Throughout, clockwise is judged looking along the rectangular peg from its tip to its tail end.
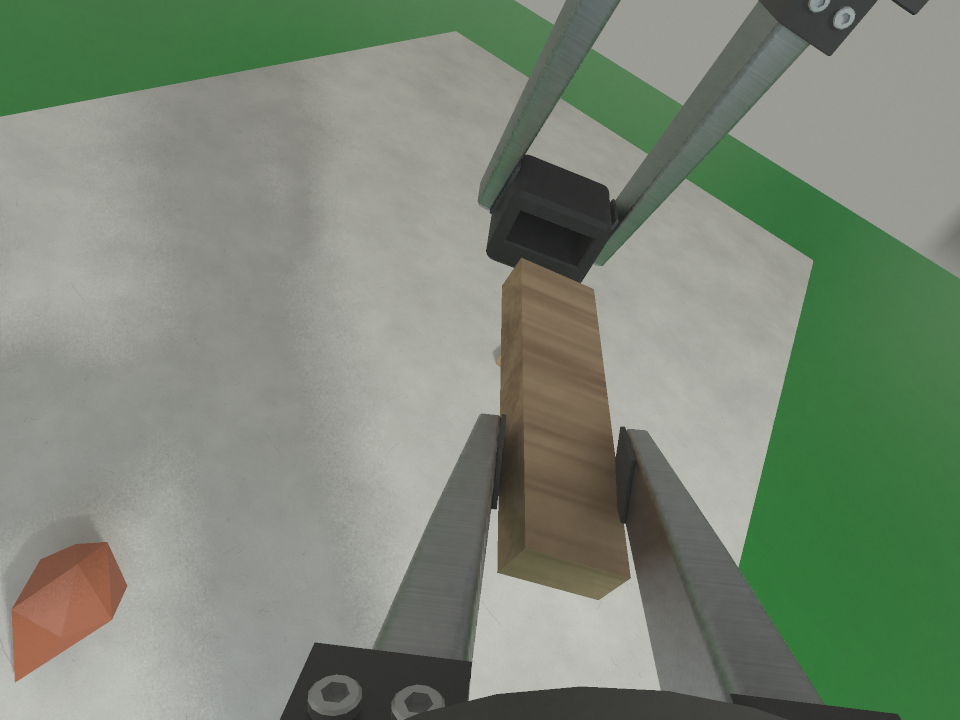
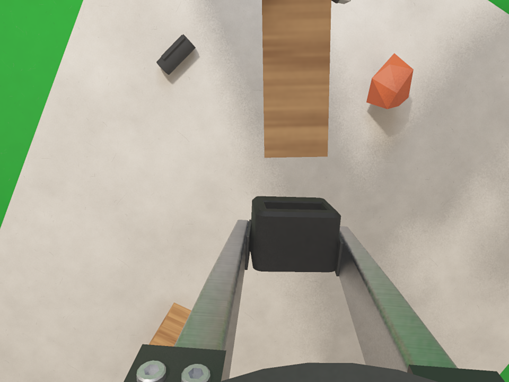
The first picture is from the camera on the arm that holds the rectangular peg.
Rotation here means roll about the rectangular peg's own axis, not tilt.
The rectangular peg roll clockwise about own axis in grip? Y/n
no
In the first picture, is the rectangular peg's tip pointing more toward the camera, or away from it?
away
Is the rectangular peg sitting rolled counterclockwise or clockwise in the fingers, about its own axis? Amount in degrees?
counterclockwise, 25°
